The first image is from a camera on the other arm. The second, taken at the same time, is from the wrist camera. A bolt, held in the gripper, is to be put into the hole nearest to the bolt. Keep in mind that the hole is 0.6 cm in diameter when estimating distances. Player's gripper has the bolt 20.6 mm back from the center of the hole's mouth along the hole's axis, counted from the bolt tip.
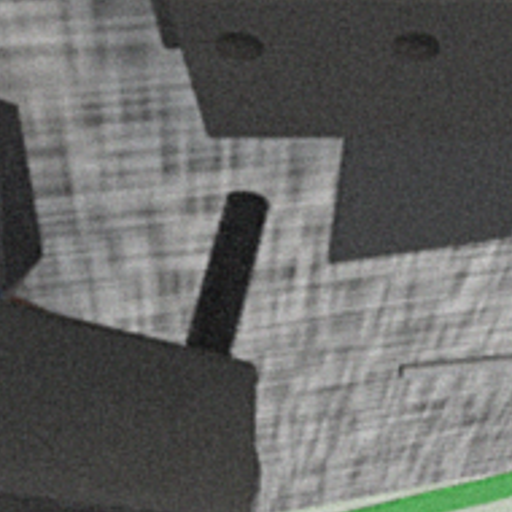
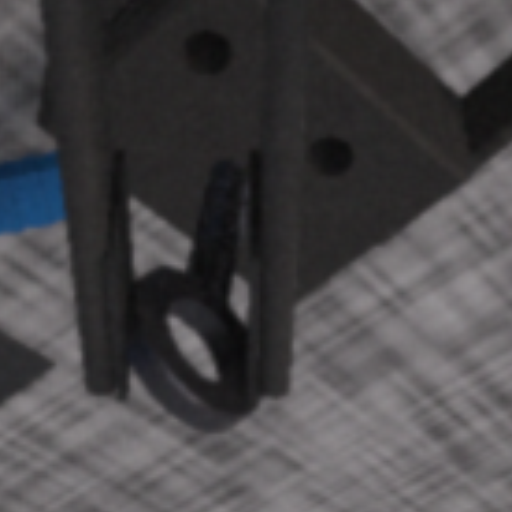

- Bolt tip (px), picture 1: (249, 200)
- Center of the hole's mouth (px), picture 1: (238, 47)
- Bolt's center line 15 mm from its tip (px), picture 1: (211, 335)
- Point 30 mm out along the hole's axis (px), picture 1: (212, 288)
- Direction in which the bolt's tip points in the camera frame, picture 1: [0.16, -0.81, 0.57]
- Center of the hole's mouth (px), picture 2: (206, 53)
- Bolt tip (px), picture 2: (231, 178)
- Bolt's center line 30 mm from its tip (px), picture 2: (191, 355)
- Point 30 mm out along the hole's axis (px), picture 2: (198, 227)
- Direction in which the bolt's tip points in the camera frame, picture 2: [0.13, -0.67, 0.73]
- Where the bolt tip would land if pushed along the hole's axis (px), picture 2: (233, 62)
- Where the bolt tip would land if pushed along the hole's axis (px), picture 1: (264, 40)
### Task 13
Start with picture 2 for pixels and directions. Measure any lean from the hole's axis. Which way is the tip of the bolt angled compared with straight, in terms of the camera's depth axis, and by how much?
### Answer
Away from the camera, 7°
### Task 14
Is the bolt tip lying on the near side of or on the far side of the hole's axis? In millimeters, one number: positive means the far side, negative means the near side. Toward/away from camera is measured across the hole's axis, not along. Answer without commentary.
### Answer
1.2
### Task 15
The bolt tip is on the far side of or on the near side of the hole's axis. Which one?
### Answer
Far side
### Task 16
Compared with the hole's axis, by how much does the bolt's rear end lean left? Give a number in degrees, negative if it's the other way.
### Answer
6
